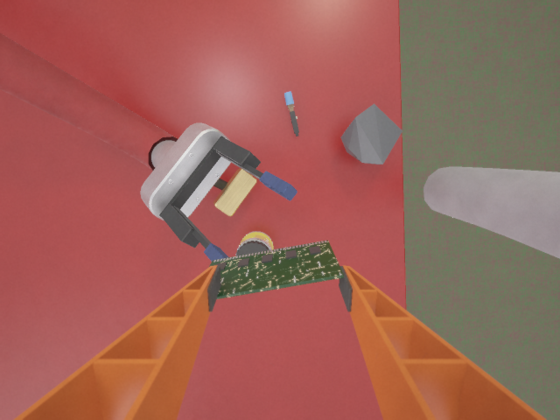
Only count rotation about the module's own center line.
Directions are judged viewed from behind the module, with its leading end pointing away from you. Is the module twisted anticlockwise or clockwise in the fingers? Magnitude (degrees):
Anticlockwise, 11°
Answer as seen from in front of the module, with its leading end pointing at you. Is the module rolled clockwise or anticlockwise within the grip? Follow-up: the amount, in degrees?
Clockwise, 11°
